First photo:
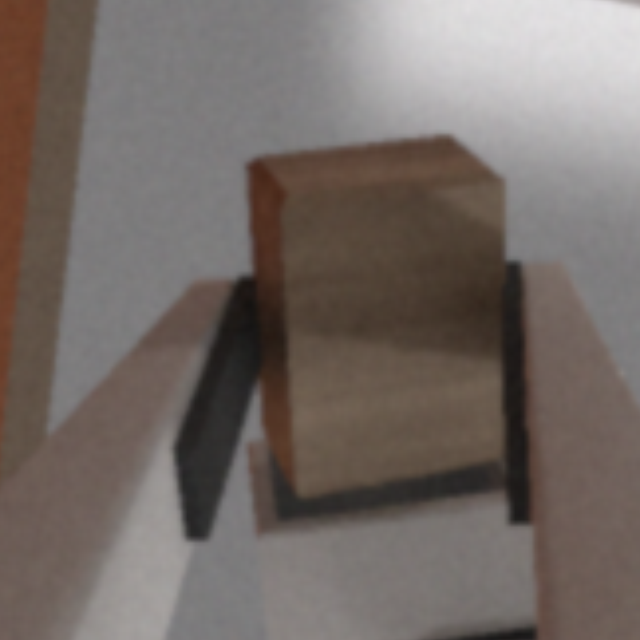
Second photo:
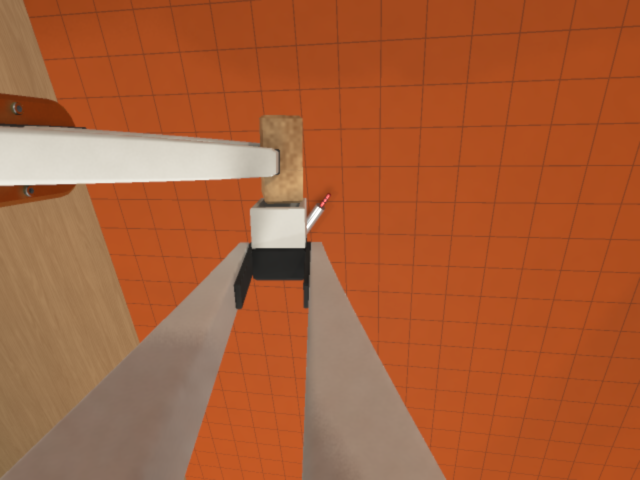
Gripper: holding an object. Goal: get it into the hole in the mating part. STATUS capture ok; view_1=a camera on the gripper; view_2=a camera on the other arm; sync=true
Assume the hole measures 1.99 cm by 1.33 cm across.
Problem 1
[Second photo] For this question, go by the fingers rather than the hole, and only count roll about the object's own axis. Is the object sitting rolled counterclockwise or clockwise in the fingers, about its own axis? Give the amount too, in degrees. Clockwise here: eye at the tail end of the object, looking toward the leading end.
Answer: counterclockwise, 21°
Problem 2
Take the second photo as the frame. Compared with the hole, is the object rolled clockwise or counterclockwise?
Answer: counterclockwise
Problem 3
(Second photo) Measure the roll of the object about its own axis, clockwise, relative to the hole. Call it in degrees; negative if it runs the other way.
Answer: -10
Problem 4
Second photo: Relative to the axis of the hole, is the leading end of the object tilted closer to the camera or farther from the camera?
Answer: farther
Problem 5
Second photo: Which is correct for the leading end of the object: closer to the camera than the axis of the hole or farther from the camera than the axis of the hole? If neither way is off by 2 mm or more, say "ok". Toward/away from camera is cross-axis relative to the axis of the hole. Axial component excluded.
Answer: ok
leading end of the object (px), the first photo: (382, 452)
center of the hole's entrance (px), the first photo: (385, 467)
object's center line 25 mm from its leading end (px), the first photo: (374, 182)
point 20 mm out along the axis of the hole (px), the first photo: (368, 256)
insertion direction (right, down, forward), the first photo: [0.04, 0.92, 0.38]
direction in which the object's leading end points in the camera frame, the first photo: [0.00, 0.93, 0.36]
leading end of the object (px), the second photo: (281, 198)
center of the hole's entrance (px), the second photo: (280, 202)
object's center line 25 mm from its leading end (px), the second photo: (279, 121)
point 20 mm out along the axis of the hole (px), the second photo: (278, 141)
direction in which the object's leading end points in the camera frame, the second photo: [-0.01, 0.96, 0.29]
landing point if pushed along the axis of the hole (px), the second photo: (281, 202)
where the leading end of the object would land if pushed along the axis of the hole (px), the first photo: (383, 465)
